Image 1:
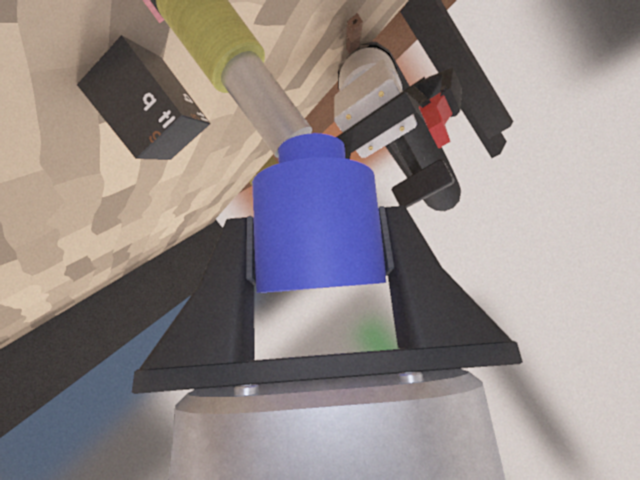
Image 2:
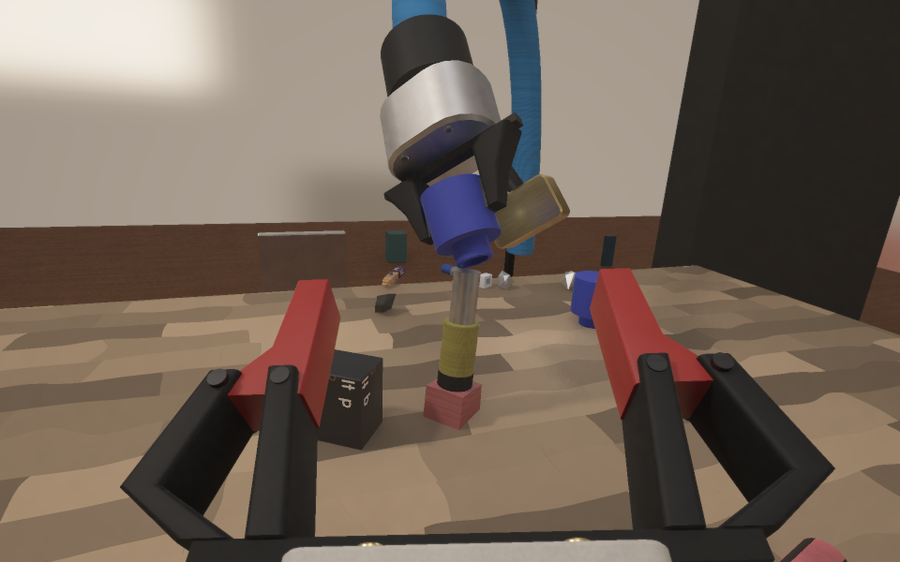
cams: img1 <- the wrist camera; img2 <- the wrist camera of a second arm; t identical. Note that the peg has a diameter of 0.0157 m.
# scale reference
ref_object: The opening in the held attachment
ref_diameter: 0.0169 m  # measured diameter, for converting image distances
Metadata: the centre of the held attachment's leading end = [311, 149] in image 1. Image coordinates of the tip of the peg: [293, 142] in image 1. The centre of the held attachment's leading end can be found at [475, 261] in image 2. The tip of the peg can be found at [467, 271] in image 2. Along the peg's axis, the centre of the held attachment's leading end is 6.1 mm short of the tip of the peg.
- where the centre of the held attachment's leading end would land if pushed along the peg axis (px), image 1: [300, 135]
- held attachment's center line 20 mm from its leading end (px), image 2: [464, 230]
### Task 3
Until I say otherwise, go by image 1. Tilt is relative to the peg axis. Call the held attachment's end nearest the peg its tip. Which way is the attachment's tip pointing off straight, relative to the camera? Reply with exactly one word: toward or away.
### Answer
away
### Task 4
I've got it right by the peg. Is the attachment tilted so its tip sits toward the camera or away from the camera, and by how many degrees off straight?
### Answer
Tip away from the camera, 16°
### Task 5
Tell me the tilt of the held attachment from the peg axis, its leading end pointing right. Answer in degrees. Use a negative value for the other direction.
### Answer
+30
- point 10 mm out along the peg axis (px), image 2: [469, 254]
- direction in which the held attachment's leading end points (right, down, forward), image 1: [-0.07, -0.98, 0.17]
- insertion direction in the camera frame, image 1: [-0.59, -0.81, 0.00]
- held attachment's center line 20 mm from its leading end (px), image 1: [315, 206]
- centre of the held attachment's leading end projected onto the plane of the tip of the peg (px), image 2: [473, 271]
